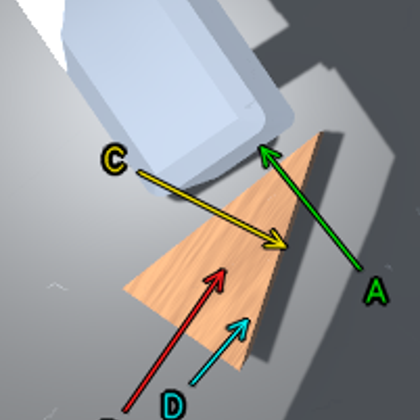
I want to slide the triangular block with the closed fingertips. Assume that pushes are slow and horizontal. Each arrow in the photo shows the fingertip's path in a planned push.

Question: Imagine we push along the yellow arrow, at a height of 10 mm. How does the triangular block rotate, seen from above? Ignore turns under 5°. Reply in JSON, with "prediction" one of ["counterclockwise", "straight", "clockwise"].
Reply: {"prediction": "clockwise"}

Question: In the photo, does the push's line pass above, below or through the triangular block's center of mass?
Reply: Above it

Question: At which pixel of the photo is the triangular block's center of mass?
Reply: [232, 258]

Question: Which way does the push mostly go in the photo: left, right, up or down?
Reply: right
